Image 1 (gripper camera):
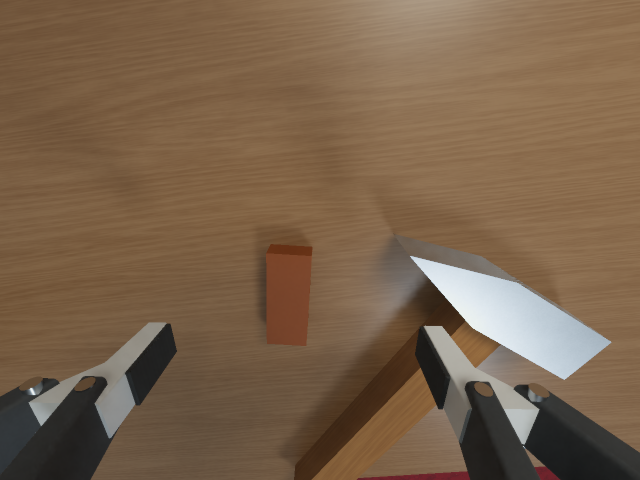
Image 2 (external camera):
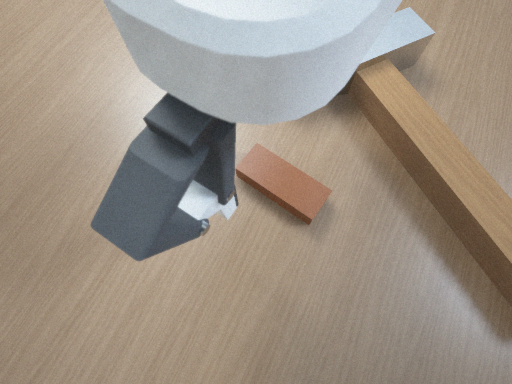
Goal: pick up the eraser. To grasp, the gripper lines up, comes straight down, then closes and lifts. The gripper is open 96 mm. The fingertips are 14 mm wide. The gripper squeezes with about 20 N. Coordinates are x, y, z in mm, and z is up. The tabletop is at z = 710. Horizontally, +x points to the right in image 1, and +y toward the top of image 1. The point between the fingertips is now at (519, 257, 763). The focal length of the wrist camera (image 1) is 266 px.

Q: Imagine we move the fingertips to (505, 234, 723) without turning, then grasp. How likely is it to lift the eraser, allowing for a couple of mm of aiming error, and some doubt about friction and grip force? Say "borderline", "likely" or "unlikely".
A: borderline

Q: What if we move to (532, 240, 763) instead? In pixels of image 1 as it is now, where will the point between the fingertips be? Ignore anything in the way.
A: (327, 372)

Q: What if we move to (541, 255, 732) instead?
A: (344, 299)
